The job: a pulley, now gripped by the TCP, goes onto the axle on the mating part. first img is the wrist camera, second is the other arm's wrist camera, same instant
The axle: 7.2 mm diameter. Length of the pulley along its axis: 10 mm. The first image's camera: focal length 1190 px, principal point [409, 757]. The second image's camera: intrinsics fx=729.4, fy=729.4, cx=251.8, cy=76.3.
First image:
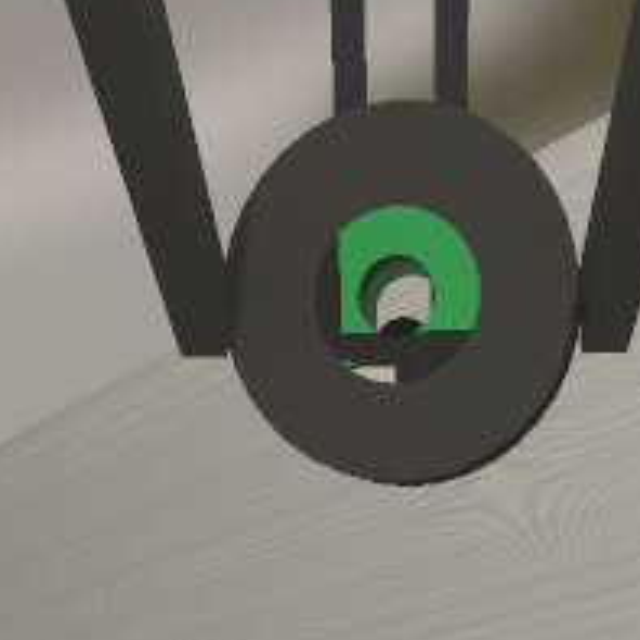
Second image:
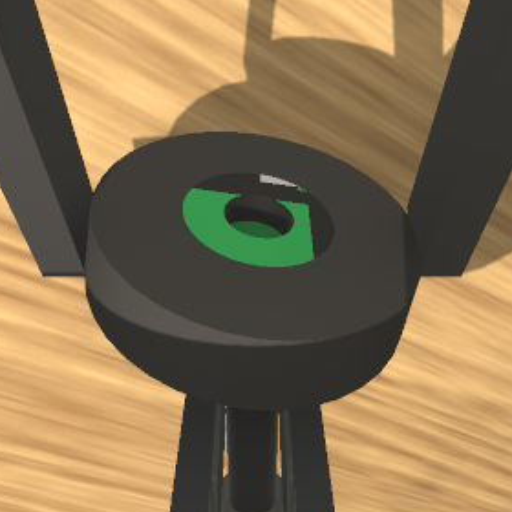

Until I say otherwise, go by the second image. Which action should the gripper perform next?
Swing the pulley's rear end 9° to the left and 5° away from the viewer, pivoting on its leading end. Shift the pulley 1 mm to the right and 3 mm away from the viewer. Then push it straight on.
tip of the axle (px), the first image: [404, 348]
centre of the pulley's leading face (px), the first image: [411, 314]
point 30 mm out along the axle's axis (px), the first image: [403, 322]
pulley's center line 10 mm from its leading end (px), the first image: [396, 296]
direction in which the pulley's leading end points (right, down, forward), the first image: [0.16, -0.16, 0.97]
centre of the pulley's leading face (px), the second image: [245, 282]
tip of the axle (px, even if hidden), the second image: [252, 300]
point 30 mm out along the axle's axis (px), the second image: [252, 86]
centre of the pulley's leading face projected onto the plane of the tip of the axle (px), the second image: [245, 317]
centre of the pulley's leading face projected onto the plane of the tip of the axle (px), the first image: [411, 318]
